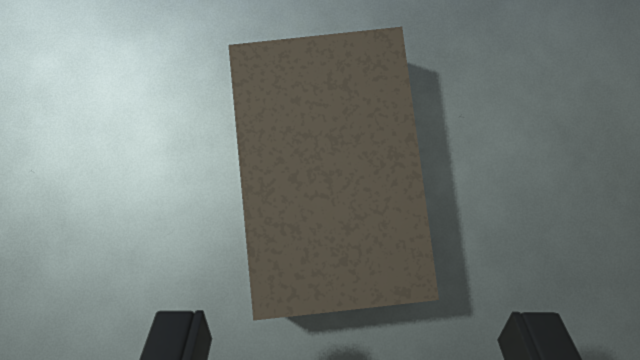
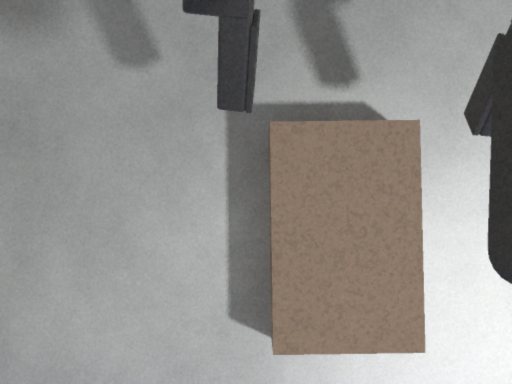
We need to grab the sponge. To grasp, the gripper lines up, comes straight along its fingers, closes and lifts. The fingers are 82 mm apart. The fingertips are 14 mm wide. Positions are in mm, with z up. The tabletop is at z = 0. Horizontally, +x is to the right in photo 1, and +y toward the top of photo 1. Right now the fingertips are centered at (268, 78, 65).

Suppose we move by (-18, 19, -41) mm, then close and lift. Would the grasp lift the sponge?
No.
